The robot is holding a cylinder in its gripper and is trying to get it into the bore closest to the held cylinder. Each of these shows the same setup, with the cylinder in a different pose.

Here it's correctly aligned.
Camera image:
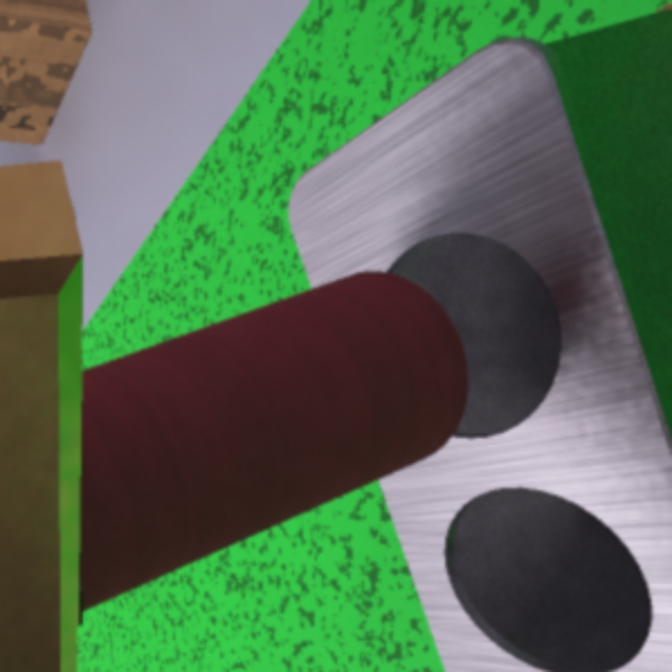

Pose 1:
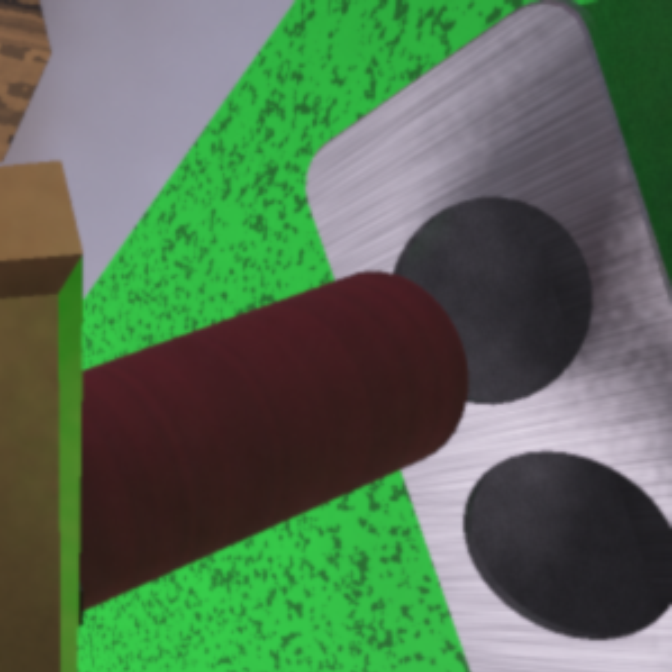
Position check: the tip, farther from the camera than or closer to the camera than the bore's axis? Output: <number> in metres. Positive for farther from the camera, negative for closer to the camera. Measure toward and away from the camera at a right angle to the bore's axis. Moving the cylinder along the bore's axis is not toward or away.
0.0017
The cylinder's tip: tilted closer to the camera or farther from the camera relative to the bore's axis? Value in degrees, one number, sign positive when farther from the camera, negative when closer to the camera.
-3.2

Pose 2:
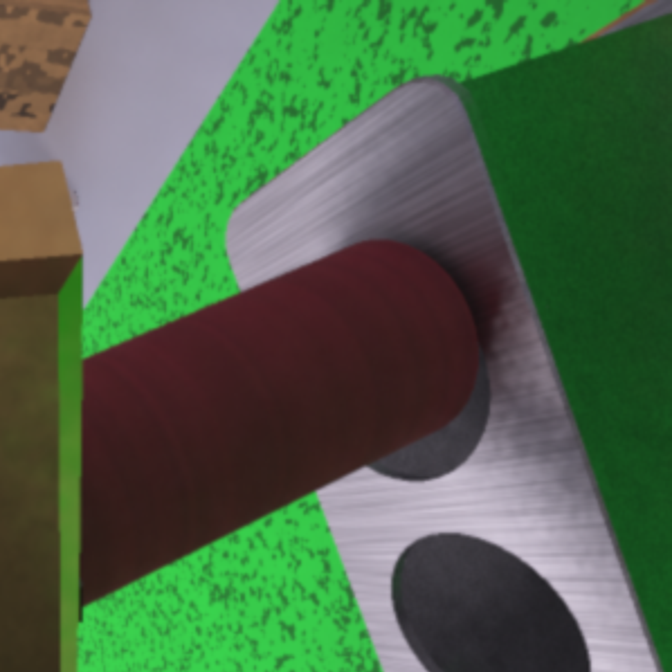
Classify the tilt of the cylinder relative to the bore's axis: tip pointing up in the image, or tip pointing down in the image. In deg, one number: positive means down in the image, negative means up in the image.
-1.6
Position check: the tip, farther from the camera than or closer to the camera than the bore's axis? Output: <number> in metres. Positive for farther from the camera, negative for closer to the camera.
-0.0029
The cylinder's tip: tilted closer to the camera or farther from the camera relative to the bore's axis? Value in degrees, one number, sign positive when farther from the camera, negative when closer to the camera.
-1.6

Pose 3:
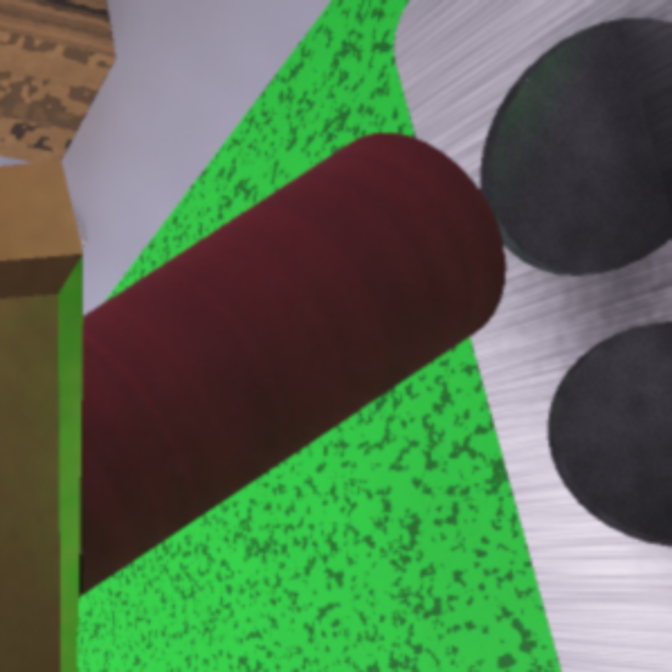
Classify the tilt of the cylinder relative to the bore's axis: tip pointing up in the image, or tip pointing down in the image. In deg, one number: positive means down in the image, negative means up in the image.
-19.1
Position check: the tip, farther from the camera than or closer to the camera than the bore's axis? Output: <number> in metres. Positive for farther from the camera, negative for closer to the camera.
0.0023
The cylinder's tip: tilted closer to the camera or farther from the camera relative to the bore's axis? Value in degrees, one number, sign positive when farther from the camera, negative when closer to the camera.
-9.1

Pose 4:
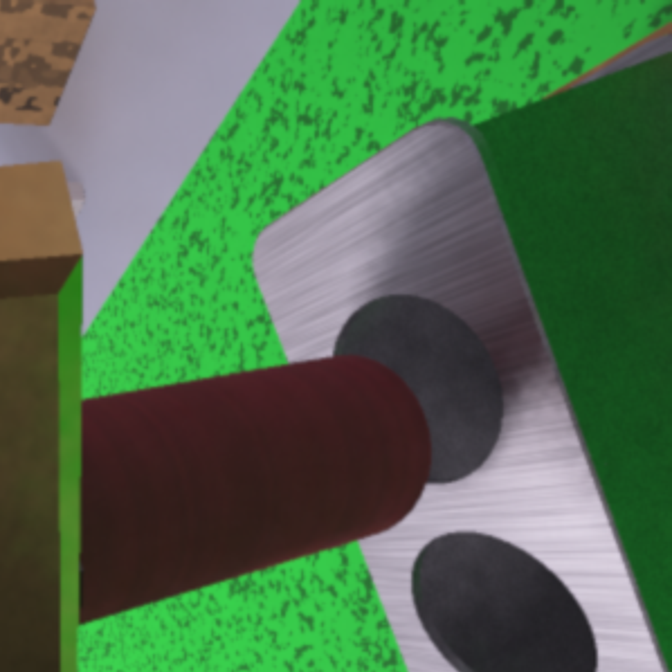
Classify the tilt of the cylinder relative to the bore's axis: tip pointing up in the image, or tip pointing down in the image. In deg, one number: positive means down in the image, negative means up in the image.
8.6
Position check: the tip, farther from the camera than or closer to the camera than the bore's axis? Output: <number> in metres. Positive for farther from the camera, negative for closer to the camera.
0.0034
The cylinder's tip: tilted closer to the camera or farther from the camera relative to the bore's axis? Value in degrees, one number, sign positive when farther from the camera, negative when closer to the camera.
11.4

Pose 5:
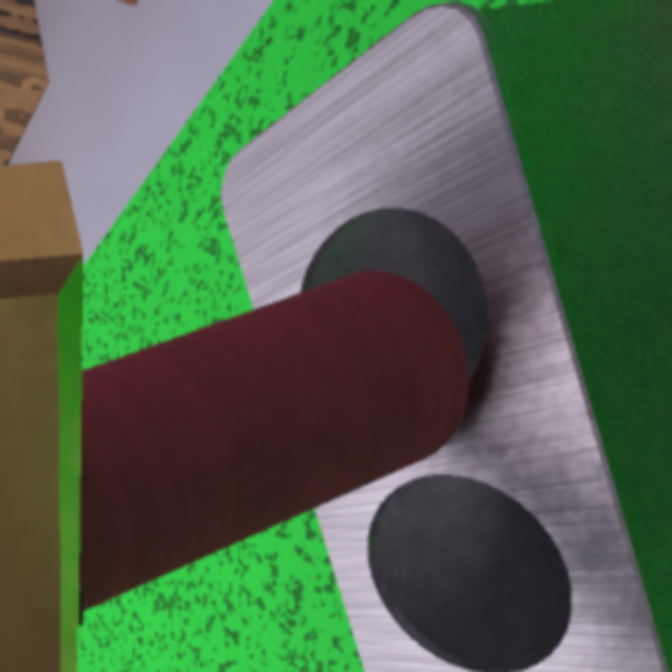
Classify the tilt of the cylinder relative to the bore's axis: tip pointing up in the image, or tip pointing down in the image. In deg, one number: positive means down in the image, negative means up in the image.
-3.1
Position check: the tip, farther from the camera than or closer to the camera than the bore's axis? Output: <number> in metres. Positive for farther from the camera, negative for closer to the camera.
0.0000
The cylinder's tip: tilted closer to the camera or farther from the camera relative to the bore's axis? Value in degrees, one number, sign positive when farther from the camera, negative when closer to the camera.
-4.6
